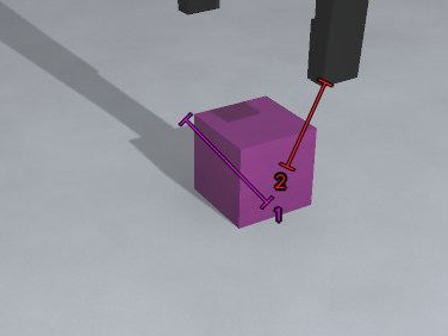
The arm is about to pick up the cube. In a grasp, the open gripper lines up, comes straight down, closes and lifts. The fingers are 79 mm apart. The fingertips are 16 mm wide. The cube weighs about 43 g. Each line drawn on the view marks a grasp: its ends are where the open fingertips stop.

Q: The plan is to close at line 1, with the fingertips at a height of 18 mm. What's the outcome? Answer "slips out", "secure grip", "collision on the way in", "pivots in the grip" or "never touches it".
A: secure grip
